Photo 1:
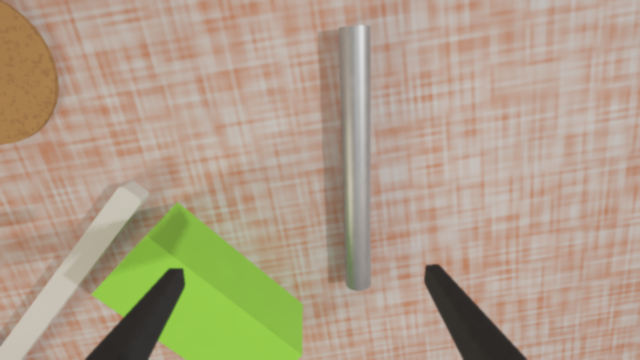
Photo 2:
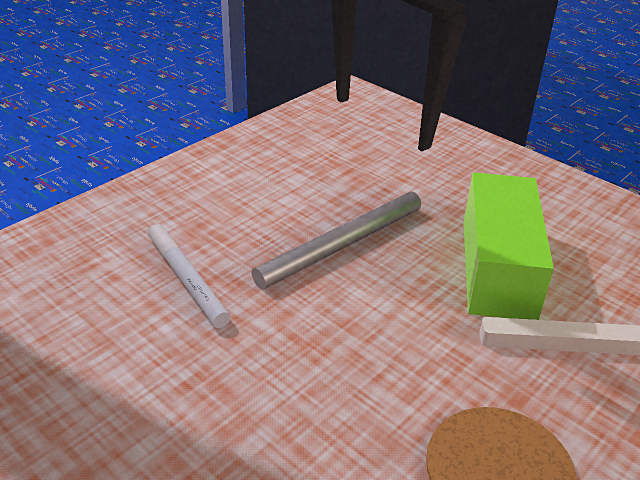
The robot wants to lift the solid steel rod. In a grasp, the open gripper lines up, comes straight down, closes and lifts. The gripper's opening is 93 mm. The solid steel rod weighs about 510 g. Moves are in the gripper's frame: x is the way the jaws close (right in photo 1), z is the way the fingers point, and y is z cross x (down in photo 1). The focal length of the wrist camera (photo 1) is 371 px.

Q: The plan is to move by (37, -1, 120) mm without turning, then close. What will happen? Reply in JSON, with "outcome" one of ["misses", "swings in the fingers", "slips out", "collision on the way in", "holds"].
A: {"outcome": "misses"}

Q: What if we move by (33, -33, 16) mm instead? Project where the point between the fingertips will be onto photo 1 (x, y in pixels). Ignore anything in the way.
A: (387, 180)

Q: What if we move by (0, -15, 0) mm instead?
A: (305, 240)

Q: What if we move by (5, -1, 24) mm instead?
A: (316, 242)

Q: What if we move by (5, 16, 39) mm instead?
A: (316, 258)

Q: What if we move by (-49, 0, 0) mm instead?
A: (178, 276)

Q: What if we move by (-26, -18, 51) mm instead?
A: (254, 188)
